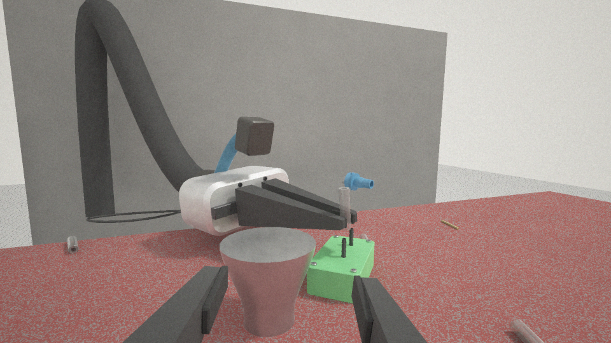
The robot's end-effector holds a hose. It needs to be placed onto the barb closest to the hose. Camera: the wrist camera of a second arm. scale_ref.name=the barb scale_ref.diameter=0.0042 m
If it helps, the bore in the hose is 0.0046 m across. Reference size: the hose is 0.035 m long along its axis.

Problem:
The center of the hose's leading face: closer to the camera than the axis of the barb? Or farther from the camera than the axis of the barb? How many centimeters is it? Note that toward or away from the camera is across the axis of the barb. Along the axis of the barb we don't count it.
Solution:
Hard to tell from this view: somewhere between 0.20 cm farther and 1.20 cm farther. I'd look again from closer, or from another side.

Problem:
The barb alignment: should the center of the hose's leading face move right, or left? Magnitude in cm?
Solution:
0.12 cm left
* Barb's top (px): (344, 238)
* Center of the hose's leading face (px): (345, 228)
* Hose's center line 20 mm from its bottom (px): (344, 206)
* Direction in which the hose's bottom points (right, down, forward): [0.06, 0.98, 0.18]
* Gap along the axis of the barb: 0.68 cm
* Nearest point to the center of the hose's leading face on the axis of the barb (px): (344, 230)
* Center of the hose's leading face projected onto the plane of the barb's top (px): (345, 236)
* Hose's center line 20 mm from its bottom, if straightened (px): (346, 205)
